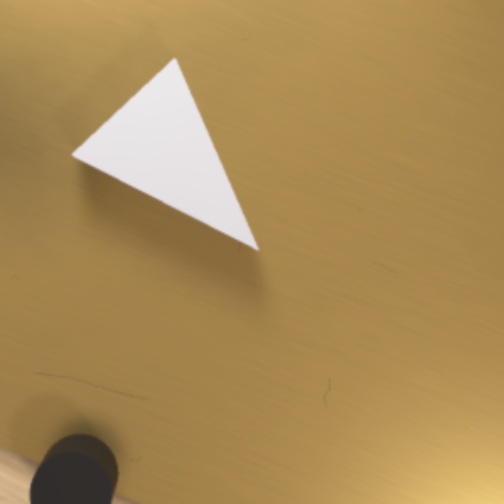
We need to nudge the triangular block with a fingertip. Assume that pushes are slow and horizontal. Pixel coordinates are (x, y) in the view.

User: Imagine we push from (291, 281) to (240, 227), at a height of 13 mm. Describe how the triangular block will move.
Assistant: It slides along with almost no turn.
